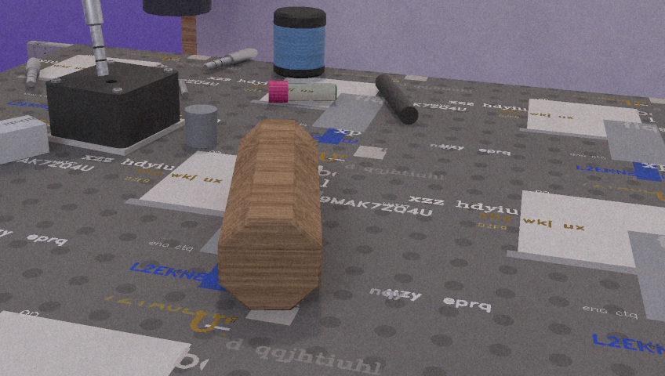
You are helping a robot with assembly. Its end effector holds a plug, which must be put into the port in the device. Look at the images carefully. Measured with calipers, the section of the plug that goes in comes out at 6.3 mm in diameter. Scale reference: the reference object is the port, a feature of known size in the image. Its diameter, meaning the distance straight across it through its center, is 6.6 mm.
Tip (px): (103, 77)
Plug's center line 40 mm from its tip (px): (91, 6)
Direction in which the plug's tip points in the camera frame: [0.12, 0.98, 0.16]
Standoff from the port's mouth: 0.45 cm
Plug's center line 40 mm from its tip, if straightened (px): (98, 6)
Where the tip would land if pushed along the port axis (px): (104, 84)

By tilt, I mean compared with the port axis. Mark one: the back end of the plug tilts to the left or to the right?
left

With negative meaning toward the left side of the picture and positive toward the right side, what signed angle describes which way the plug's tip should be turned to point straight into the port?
-5.2°

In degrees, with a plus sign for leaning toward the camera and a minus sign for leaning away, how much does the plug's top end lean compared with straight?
-14.9°

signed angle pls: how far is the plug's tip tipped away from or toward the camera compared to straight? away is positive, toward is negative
-14.9°

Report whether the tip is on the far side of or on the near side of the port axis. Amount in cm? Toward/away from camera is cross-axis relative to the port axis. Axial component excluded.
Unclear from this view: somewhere between 0.80 cm to the near side and 0.20 cm to the far side. A closer look or another angle would help.
